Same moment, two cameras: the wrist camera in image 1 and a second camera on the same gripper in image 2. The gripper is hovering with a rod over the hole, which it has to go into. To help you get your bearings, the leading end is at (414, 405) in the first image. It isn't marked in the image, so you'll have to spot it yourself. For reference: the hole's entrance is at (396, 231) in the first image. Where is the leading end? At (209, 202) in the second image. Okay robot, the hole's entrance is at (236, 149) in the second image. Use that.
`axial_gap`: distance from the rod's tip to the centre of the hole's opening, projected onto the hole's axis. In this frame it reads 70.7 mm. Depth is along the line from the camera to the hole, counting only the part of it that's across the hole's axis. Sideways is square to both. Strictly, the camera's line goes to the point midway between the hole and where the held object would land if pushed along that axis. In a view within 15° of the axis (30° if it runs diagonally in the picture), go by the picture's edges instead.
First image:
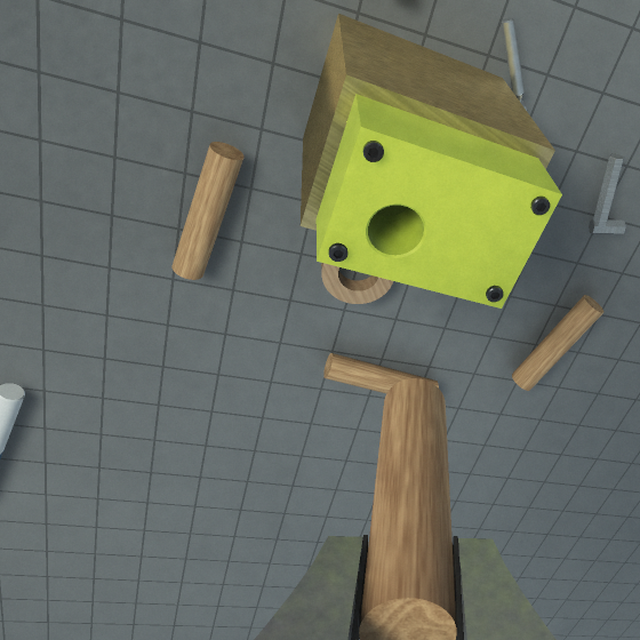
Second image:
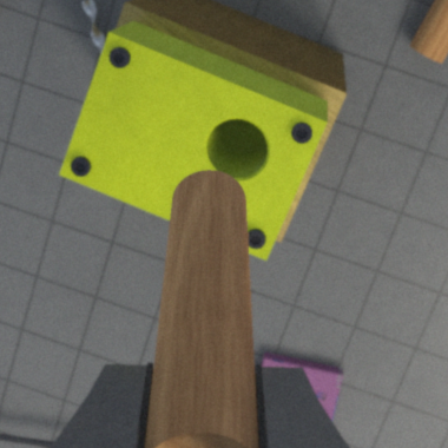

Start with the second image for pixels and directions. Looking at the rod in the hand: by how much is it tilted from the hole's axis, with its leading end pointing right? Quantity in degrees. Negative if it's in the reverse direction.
-11
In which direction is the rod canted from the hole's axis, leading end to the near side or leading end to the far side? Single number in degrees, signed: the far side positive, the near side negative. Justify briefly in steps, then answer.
Leading end at (209, 202)
50 mm back along its center line: (203, 382)
If it were straight, that would be at (156, 319)
The difference has a component of 44.4 px to the far side
At about 6.24 px/mm, that's 44.4 / 6.24 = 7.1 mm
Its back end leans asin(7.1 / 50) = 8° that way, so its leading end points to the near side
Final answer: -8
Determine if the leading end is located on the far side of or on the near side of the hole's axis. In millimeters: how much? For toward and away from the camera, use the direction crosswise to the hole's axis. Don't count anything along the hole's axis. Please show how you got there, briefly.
The second image: leading end at (209, 202), hole at (236, 149)
The first image: leading end at (414, 405), hole at (396, 231)
Let g be the gap along the axis, d the offset away from the second image's camera, and s the offset to the right in the second image
s ≈ -0.9 mm
In the second image it looks 12.0 mm out along the axis: 0.29 g + 0.96 d + 0.01 s = 12.0
In the first image it looks 41.5 mm out along the axis: 0.49 g - 0.75 d - 0.45 s = 41.5
Solving: g = 70.4 mm, d = -8.8 mm
Final answer: 8.8 mm to the near side
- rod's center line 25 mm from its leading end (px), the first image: (412, 468)
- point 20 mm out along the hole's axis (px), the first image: (402, 264)
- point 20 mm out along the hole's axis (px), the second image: (228, 169)
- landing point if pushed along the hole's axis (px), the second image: (245, 120)
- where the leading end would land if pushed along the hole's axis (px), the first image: (388, 255)
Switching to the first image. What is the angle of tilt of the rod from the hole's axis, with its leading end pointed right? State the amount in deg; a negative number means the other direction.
6
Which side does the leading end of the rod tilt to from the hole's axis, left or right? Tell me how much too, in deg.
6° right
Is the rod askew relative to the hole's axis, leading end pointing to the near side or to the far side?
far side
